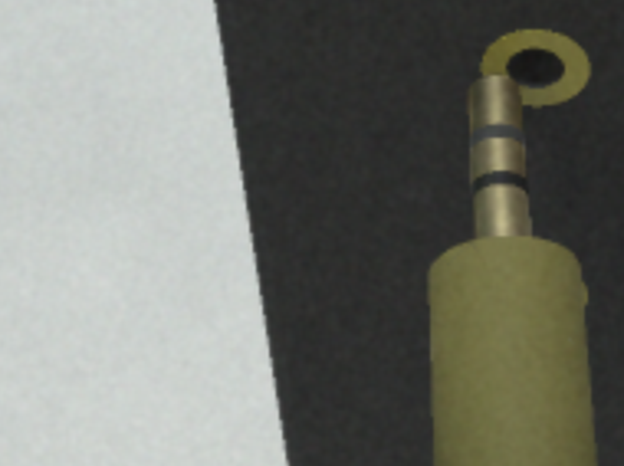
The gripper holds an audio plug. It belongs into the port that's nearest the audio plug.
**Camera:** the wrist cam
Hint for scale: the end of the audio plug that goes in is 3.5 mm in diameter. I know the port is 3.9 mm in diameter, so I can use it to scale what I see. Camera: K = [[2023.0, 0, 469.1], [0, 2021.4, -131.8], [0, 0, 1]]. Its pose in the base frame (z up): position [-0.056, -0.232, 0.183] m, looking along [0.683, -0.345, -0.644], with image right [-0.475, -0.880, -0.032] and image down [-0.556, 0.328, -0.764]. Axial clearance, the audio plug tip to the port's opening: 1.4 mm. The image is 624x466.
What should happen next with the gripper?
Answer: Tilt the audio plug's tail end 5° to the left and 10° nearer to the camera, pivoting on its leading end. Move the audio plug 3 mm to the right. Then slide it straight in.
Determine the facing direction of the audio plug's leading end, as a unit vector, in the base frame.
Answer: [0.88, -0.44, 0.17]
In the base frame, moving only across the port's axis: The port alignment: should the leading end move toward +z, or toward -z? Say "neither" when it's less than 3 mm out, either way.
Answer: neither
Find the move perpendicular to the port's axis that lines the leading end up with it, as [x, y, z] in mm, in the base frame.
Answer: [-1.4, -2.3, 0.1]
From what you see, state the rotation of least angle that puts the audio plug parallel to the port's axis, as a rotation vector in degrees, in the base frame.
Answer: [5, 8, -5]
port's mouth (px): (535, 68)
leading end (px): (494, 84)
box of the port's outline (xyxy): [506, 47, 564, 88]
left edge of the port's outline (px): (506, 67)
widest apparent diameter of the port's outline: 59 px
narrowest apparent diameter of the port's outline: 41 px
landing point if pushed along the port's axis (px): (494, 69)
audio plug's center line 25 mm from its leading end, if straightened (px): (477, 406)
